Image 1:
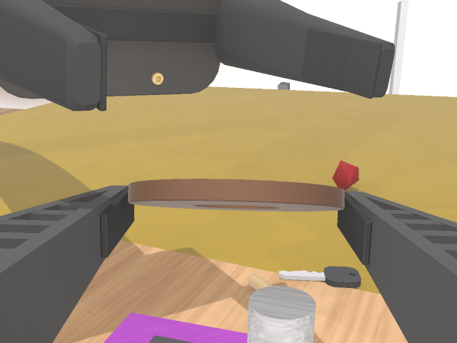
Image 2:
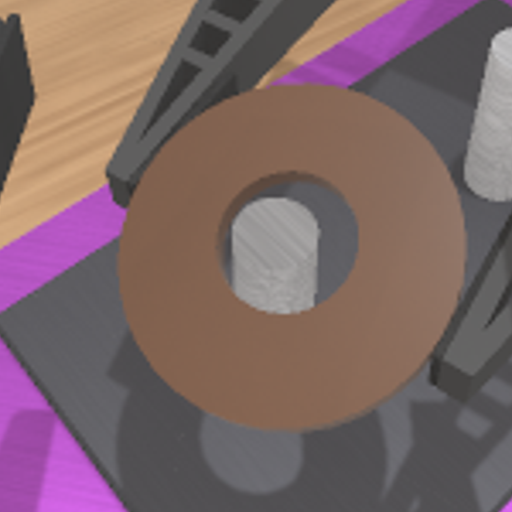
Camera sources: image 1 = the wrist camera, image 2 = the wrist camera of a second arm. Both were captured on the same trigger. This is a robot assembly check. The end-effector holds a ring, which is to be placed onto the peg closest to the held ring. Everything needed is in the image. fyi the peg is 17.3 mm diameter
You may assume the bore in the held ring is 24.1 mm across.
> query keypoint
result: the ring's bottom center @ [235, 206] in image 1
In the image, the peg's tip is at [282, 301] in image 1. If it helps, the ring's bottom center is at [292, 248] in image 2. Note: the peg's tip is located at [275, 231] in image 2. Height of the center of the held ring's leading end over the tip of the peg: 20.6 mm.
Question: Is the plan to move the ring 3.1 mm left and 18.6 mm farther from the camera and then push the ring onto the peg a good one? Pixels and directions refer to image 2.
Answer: No. Tilt the ring's upper end 11° right and 18° farther from the camera, pivoting on its bottom. Then make that move, and guide it straight on.
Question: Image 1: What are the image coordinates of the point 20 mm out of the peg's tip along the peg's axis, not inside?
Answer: [285, 228]
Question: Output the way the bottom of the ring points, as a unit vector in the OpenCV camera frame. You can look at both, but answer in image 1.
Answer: [-0.03, 0.99, -0.11]
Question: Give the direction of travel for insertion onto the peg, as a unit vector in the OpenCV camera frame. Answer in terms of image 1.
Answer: [-0.02, 0.97, 0.26]
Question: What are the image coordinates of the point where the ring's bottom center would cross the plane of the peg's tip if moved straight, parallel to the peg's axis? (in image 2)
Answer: [289, 314]
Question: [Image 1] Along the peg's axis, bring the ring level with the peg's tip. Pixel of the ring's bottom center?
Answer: [234, 275]
